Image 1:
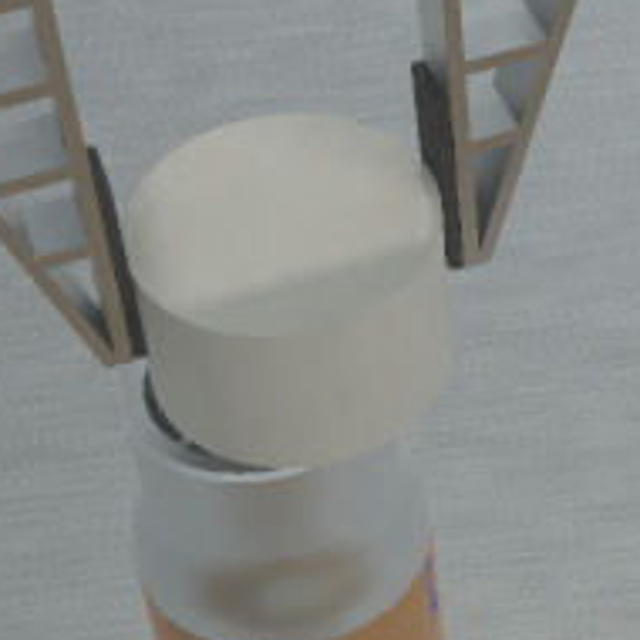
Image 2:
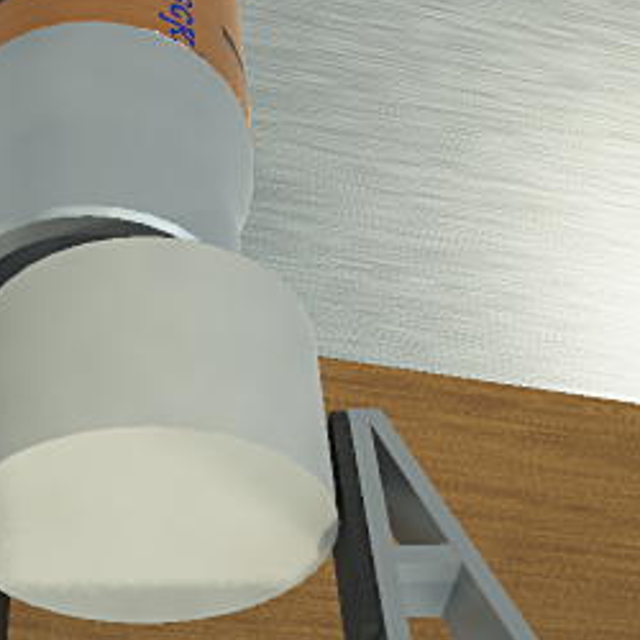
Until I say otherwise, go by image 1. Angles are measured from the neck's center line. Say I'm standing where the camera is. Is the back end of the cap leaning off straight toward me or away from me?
Toward
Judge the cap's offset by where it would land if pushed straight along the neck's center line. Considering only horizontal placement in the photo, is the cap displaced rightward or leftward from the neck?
It's displaced rightward.
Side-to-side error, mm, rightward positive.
7 mm
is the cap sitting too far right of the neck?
yes
